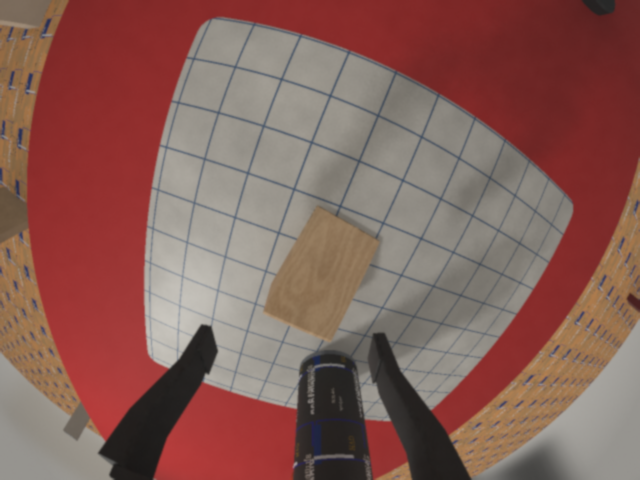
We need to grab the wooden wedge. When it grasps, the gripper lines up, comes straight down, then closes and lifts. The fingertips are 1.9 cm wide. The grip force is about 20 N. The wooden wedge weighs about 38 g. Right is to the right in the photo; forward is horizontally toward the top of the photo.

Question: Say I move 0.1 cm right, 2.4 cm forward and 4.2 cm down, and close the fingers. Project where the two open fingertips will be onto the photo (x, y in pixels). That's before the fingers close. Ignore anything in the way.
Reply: (231, 261) and (363, 266)

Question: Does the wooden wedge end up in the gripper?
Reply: No.

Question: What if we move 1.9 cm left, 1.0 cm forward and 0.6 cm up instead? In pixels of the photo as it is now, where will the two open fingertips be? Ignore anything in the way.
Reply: (174, 327) and (333, 341)

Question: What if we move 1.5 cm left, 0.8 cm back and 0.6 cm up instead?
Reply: (190, 353) and (340, 365)

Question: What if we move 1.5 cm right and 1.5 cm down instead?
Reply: (248, 322) and (391, 325)
